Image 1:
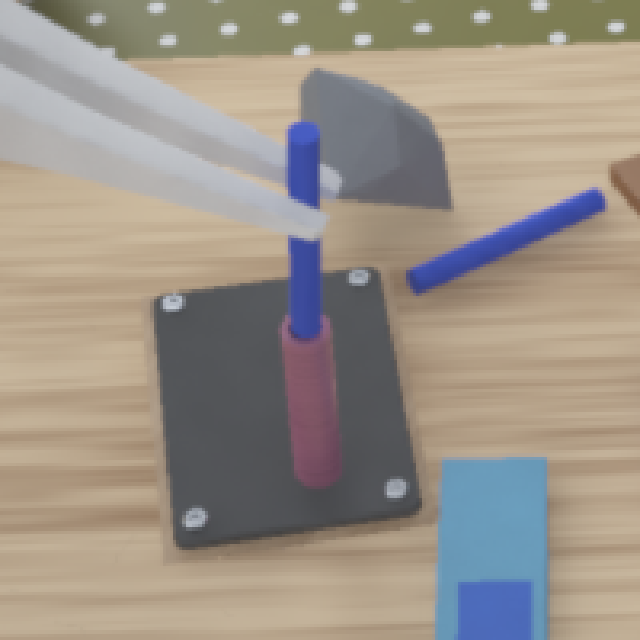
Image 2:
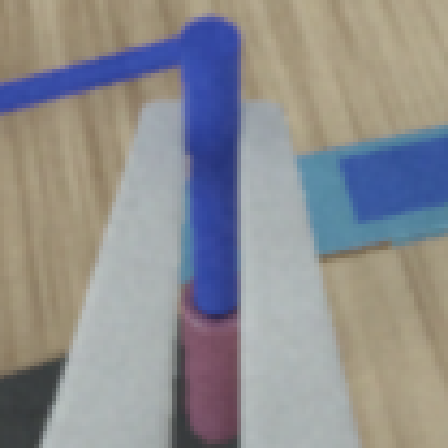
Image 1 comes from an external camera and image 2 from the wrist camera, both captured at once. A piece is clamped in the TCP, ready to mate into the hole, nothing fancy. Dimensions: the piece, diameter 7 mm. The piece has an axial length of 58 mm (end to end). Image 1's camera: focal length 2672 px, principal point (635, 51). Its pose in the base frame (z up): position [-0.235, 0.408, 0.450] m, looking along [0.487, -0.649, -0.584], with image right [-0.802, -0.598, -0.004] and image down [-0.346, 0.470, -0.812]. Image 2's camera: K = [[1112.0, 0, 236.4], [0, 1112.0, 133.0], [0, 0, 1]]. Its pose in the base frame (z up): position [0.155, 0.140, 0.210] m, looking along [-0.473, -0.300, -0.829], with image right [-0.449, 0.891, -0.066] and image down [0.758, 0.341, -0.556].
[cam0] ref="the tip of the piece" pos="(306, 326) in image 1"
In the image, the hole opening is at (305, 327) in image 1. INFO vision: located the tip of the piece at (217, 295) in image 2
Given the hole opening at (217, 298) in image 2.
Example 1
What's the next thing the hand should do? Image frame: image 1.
Tilt the piece's back end 3° left, pivoting on its tip. Then guide it straight in.
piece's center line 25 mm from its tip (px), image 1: (304, 246)
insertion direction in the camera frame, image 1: [-0.01, 0.76, 0.65]
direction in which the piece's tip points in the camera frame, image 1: [-0.07, 0.76, 0.64]
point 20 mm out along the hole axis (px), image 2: (216, 232)
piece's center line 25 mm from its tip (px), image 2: (214, 202)
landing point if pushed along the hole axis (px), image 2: (217, 296)
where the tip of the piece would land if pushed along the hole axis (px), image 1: (306, 327)
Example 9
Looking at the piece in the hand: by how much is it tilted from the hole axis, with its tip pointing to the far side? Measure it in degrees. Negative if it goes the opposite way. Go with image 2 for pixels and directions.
-3
